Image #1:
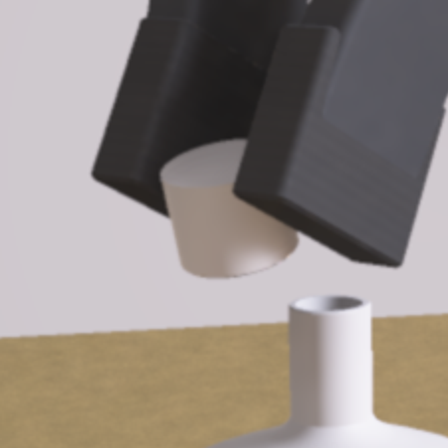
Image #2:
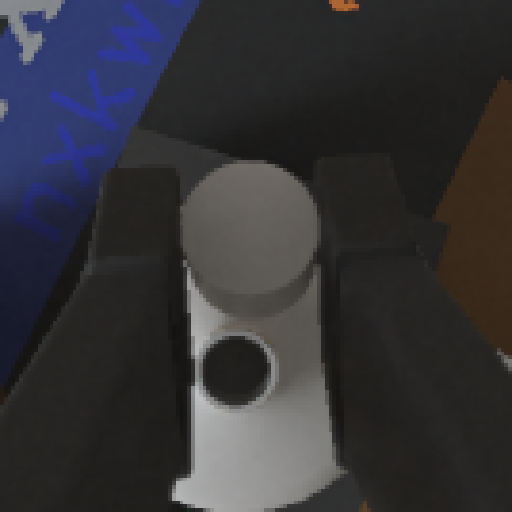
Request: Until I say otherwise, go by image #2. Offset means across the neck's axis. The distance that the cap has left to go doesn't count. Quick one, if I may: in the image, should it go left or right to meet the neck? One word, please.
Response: left

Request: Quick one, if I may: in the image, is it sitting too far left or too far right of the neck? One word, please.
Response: right

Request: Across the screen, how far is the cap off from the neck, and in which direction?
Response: 1.9 mm to the right

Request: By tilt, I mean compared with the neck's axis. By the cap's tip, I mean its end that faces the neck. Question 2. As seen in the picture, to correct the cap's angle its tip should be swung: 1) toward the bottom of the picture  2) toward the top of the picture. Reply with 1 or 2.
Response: 2

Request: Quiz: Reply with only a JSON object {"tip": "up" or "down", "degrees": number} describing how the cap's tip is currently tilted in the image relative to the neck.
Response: {"tip": "down", "degrees": 15}

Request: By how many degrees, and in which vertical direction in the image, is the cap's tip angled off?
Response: 15° down

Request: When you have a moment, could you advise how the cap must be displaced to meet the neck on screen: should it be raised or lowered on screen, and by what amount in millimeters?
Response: Lowered, 13.3 mm
